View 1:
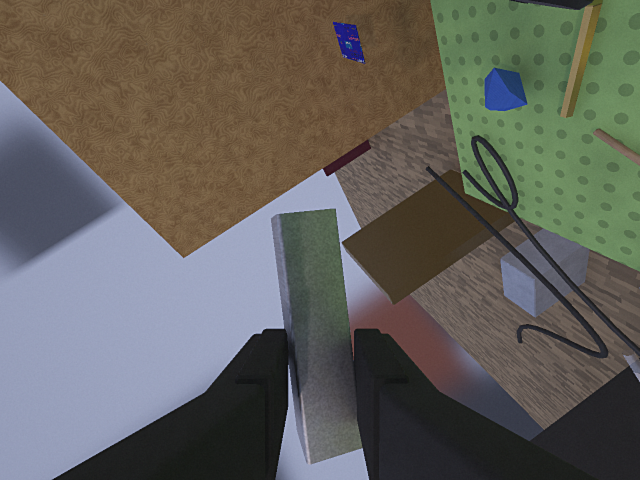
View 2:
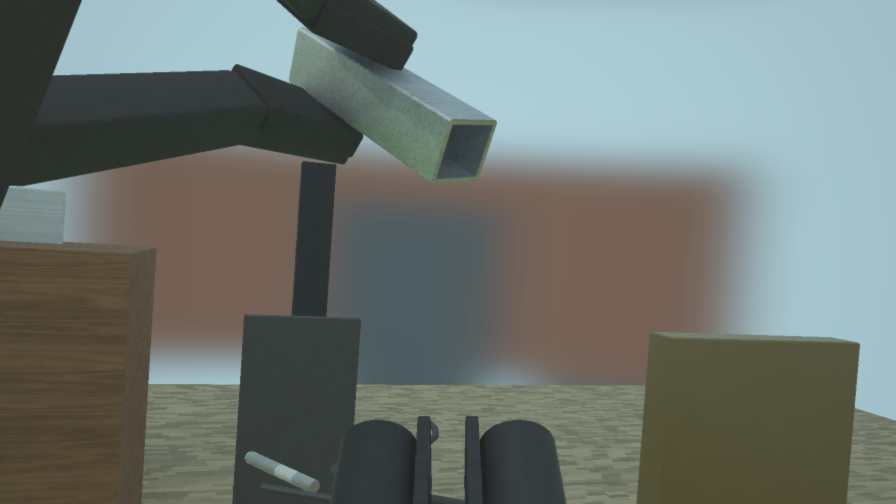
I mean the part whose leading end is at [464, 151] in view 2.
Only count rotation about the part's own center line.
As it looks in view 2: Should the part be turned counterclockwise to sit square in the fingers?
No

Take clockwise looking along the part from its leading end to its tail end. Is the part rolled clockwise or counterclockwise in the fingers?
Counterclockwise

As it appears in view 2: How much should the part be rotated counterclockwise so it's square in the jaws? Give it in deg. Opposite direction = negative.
-14
